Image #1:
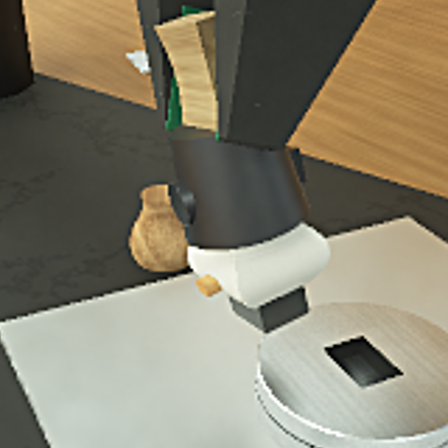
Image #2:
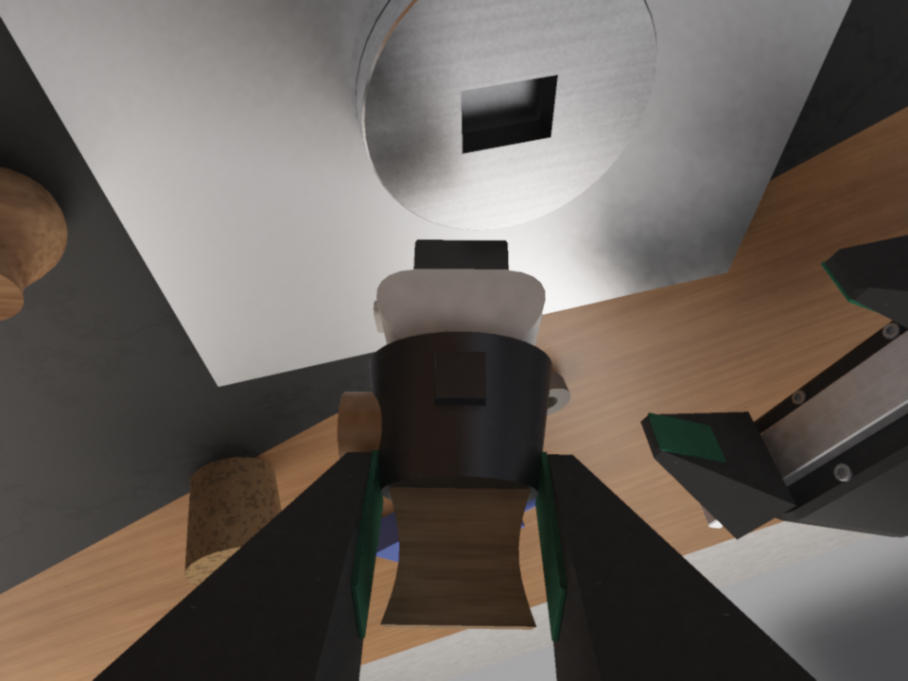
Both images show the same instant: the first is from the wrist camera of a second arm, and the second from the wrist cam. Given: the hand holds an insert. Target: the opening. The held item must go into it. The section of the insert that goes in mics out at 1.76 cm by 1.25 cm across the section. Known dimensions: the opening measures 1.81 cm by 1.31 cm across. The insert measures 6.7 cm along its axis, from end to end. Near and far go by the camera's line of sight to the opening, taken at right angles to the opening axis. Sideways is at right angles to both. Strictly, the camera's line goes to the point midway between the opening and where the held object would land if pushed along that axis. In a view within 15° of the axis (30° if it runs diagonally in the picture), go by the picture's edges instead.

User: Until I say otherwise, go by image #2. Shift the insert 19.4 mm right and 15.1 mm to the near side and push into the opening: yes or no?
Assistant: No. Swing the insert's back end 18° right and 5° to the near side, pivoting on its tip. Then make that move, and push it straight in.

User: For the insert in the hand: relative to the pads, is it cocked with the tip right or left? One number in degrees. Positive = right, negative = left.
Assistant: 0

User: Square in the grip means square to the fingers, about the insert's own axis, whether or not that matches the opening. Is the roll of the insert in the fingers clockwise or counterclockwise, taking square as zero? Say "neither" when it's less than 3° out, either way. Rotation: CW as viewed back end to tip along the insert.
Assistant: neither
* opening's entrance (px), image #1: (362, 361)
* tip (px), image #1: (270, 313)
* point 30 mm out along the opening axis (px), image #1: (381, 259)
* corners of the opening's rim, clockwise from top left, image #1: (322, 348), (362, 335), (403, 374), (361, 388)
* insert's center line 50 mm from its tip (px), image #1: (215, 105)
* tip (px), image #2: (461, 257)
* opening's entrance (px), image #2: (508, 115)
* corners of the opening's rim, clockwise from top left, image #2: (460, 91), (558, 74), (551, 137), (462, 154)
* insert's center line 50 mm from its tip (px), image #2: (459, 514)
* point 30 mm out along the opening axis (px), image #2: (566, 219)
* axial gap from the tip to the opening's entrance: 13.1 mm
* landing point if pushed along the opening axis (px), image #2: (445, 215)
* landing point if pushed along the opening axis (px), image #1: (267, 355)
